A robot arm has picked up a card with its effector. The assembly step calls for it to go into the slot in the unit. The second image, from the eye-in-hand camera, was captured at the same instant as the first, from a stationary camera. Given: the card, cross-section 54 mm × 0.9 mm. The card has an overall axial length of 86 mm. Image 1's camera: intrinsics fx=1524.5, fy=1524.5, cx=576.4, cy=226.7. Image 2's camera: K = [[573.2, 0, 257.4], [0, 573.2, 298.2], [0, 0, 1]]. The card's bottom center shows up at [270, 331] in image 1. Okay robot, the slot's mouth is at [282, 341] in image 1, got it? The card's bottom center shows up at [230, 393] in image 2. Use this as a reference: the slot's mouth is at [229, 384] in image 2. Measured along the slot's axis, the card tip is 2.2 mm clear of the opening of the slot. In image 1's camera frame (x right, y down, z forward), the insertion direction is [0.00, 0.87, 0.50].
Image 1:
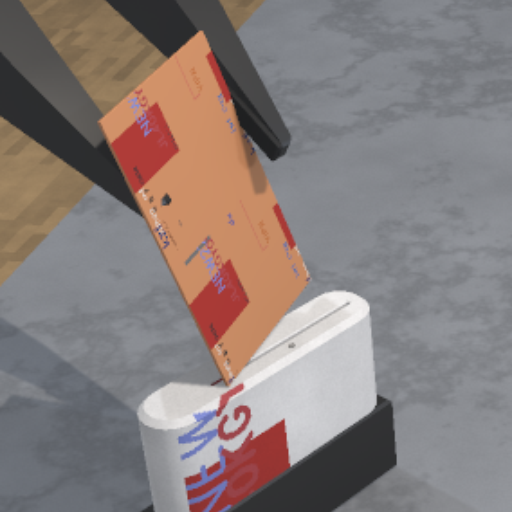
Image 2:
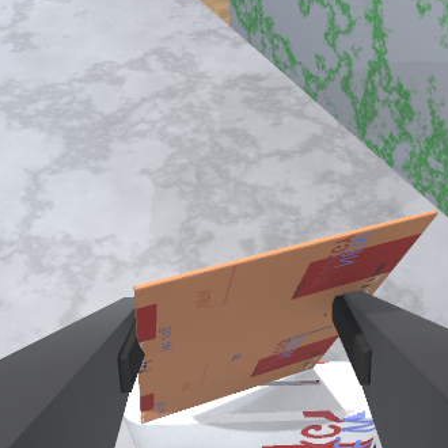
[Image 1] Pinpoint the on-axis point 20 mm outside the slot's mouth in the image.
[276, 283]

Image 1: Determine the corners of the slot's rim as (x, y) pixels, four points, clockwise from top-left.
[212, 381], [344, 302], [347, 304], [215, 383]

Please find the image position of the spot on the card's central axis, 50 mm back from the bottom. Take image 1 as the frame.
[204, 187]

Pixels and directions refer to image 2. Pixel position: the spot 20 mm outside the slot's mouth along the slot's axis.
[226, 347]

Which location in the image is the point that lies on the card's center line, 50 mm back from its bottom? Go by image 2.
[260, 329]

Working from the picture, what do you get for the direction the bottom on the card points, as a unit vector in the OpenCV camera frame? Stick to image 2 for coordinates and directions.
[-0.17, 0.42, 0.89]

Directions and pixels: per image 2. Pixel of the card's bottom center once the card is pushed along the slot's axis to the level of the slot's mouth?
[231, 397]

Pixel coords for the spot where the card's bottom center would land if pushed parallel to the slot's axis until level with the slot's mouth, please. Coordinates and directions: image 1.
[271, 337]

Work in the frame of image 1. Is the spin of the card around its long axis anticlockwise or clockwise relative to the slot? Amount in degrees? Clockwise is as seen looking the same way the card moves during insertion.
anticlockwise, 20.0 degrees

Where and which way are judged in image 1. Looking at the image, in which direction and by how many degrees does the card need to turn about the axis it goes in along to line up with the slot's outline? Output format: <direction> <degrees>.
clockwise 20.0

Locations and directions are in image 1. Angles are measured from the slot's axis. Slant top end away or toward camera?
toward

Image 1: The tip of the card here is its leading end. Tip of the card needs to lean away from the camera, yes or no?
Yes

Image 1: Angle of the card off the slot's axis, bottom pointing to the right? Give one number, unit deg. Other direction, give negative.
15.5

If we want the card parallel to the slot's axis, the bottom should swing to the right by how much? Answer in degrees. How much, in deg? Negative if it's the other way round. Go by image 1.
-15.5

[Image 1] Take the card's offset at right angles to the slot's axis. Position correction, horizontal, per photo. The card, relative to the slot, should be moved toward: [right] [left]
Right

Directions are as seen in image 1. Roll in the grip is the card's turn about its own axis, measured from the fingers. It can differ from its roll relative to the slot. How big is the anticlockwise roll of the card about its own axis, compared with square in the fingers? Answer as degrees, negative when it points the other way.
19.0

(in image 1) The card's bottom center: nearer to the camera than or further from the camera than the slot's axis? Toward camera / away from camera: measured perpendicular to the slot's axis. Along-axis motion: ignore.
further

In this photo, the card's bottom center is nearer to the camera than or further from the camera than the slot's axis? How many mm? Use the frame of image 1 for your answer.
further, 3.1 mm

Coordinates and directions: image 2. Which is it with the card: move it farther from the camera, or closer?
Move it farther from the camera, 4.4 mm.

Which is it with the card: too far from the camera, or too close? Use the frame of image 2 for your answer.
Too close to the camera, 4.4 mm.

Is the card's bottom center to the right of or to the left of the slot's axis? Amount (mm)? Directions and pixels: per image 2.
right, 0.2 mm

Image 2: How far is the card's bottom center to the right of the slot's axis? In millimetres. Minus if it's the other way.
0.2
